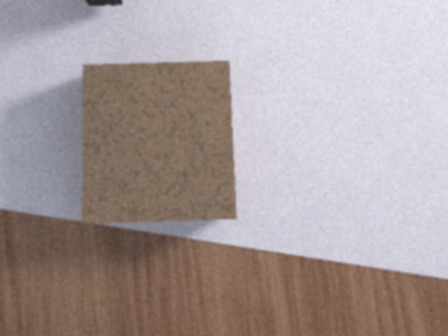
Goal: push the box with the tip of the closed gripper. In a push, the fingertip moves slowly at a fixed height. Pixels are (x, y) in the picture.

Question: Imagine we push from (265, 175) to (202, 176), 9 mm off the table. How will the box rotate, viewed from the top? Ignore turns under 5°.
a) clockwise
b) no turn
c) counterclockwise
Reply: a
